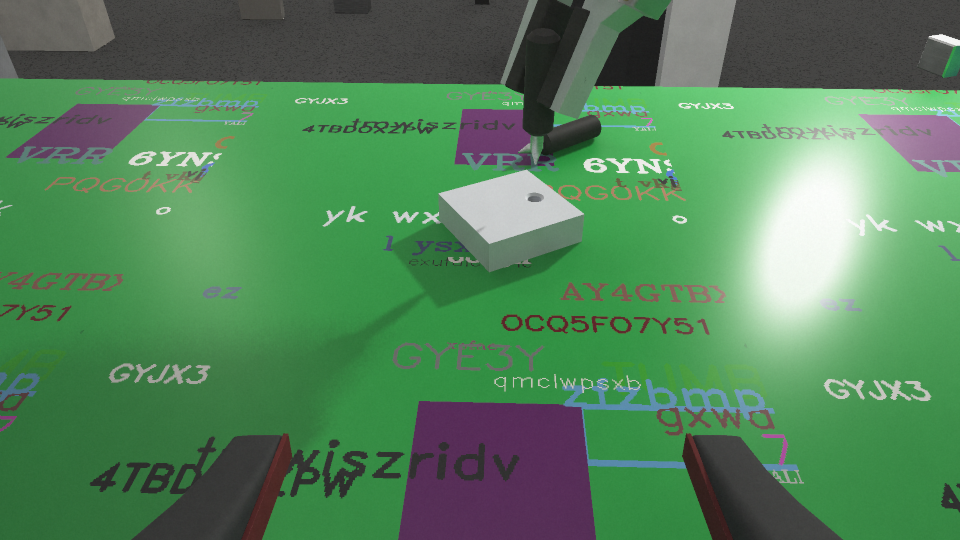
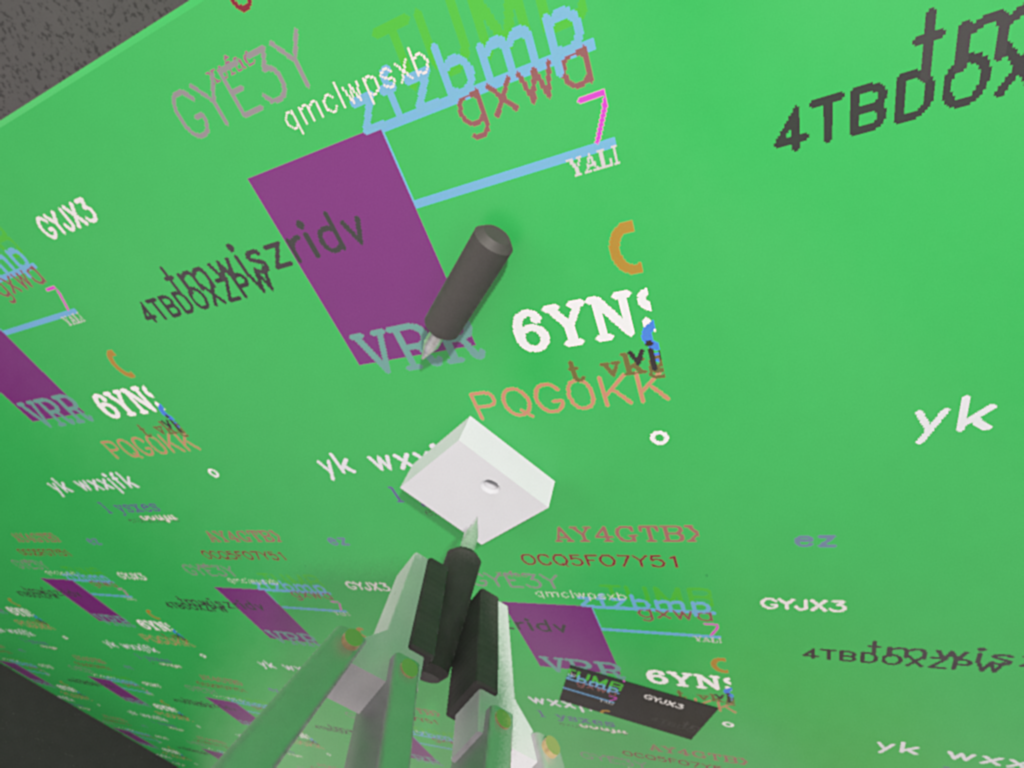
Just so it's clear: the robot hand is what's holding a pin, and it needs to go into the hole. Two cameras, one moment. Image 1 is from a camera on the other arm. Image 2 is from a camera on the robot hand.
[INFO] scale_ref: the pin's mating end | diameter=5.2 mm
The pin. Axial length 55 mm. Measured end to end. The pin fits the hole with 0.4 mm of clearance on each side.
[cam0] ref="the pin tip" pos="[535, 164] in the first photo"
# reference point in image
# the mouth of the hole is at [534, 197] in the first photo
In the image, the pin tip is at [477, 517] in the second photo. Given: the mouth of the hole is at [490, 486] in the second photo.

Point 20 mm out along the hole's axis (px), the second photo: [474, 528]

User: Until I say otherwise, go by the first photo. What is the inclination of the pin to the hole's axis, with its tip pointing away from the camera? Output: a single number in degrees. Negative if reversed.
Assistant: 3.0

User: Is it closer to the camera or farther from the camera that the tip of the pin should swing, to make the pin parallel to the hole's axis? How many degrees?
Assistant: Closer, 3.0°
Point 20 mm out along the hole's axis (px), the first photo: [536, 154]
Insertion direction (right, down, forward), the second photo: [0.24, -0.60, 0.76]
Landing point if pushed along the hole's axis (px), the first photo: [533, 196]

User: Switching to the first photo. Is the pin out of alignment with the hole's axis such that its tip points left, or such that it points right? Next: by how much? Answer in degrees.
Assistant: Left, 0.7°

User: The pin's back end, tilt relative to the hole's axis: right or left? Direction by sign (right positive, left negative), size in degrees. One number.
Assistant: 0.7
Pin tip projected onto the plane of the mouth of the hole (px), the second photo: [488, 485]
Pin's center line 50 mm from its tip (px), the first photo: [543, 44]
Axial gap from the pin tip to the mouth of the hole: 15 mm
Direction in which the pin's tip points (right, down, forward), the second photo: [0.22, -0.64, 0.74]
